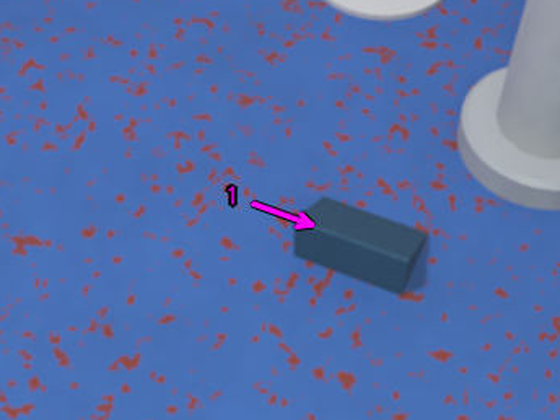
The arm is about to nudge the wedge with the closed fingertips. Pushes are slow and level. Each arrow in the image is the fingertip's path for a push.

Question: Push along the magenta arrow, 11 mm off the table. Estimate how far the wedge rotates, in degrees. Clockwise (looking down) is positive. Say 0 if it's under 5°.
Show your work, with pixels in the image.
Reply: The push goes from [253, 203] to [311, 224].
In the image, it goes mostly right.
The center of mass is at [358, 242].
The push's line passes through the center of mass.
Pushing right, through the center of mass, slides it with almost no turn.
Answer: 0
